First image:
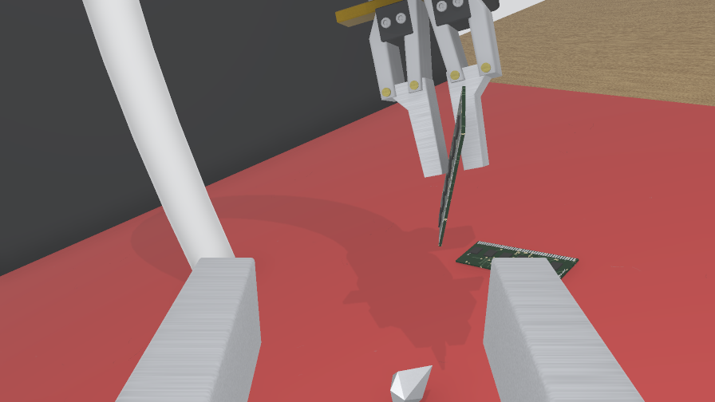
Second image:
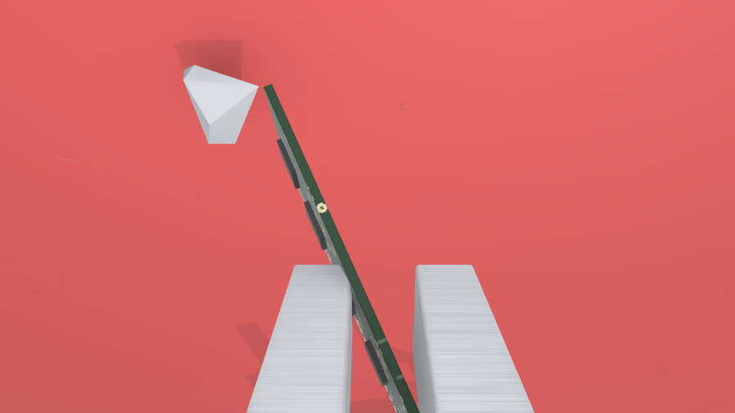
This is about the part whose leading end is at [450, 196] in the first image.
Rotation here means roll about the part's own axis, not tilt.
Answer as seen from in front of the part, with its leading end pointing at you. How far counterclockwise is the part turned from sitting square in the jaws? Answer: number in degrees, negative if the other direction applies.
-24.0
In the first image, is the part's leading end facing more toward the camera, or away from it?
toward
